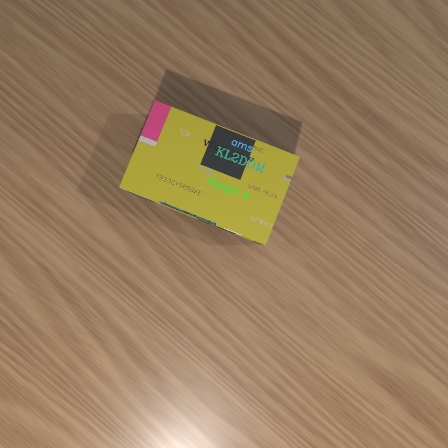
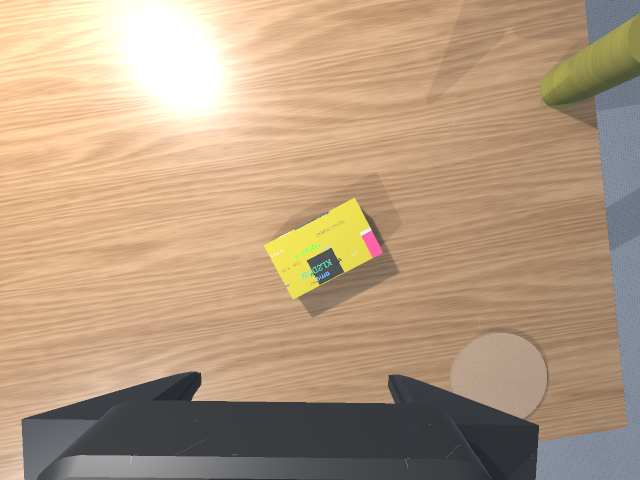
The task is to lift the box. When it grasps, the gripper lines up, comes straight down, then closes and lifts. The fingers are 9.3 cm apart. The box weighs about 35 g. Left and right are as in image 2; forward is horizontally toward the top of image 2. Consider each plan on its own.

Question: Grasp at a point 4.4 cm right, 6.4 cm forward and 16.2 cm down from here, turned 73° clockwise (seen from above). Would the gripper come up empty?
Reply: No.

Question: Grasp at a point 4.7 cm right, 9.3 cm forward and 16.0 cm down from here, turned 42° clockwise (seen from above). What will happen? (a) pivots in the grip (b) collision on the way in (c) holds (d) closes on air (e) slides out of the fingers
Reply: e

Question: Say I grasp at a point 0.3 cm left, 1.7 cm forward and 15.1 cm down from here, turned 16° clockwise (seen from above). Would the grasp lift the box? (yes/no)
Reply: no

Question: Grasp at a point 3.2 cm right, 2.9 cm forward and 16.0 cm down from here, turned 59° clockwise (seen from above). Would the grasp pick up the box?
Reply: No

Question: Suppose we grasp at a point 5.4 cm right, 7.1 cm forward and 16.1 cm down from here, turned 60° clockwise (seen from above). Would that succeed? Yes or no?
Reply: Yes

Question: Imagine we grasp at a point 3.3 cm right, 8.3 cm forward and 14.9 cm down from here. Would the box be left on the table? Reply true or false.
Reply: true

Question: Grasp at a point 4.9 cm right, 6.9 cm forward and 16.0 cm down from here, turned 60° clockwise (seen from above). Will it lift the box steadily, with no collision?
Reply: Yes

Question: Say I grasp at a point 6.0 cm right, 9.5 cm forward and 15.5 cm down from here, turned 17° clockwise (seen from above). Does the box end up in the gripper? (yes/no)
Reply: no

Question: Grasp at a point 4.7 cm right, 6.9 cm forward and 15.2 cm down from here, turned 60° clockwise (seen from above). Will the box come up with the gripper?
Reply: Yes

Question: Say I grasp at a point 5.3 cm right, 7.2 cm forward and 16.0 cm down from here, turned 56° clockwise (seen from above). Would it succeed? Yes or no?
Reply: Yes
